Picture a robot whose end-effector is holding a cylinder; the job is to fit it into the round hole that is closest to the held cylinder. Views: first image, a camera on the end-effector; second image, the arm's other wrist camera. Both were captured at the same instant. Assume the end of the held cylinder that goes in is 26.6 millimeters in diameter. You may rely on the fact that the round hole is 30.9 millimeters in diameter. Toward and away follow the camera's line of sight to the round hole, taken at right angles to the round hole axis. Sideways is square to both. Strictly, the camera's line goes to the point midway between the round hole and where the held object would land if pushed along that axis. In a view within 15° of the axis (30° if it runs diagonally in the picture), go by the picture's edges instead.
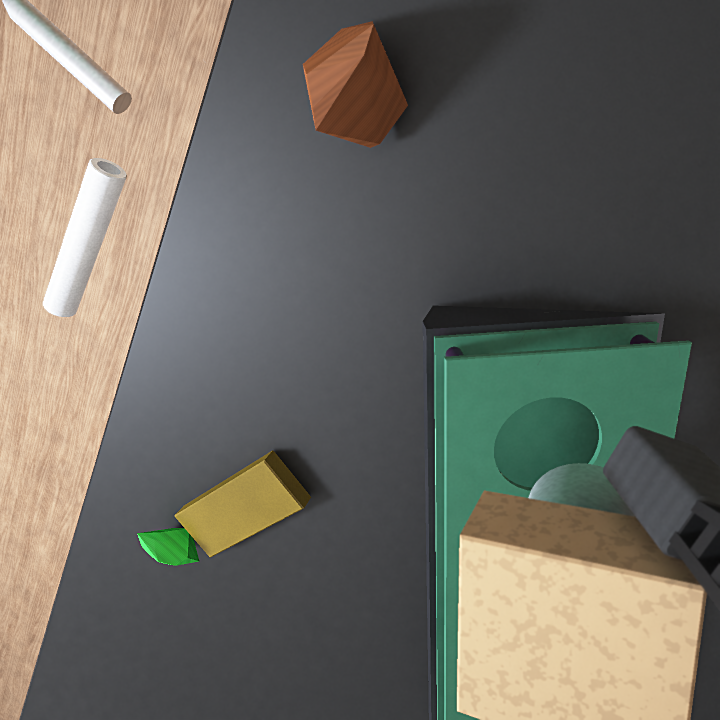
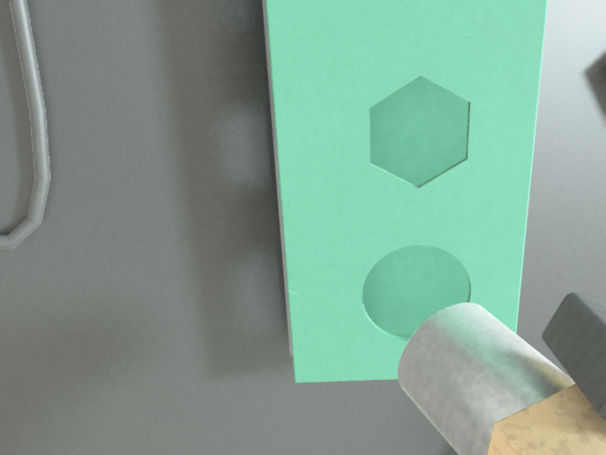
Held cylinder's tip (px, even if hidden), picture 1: [586, 514]
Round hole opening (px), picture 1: [547, 446]
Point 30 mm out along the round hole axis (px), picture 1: [592, 513]
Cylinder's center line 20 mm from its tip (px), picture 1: [579, 558]
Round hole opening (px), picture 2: [416, 295]
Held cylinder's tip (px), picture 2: [441, 347]
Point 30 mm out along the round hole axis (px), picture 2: [439, 356]
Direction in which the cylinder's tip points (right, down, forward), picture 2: [-0.44, -0.44, 0.78]
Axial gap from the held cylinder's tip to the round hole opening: 28.5 mm
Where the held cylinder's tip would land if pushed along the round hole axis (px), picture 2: [419, 290]
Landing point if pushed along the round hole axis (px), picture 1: [544, 450]
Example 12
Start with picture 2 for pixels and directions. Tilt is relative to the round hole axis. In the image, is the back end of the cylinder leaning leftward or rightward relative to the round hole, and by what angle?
Rightward, 21.6°
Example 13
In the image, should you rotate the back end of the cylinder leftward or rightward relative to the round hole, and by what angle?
Leftward, 21.6°
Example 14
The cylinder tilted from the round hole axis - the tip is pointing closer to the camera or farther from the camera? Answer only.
Closer
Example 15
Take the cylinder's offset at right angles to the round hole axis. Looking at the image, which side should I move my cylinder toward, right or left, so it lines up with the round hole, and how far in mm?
Left, 1.3 mm
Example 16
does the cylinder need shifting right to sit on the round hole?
no
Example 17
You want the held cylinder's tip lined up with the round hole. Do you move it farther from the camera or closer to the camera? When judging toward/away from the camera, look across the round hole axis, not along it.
Farther
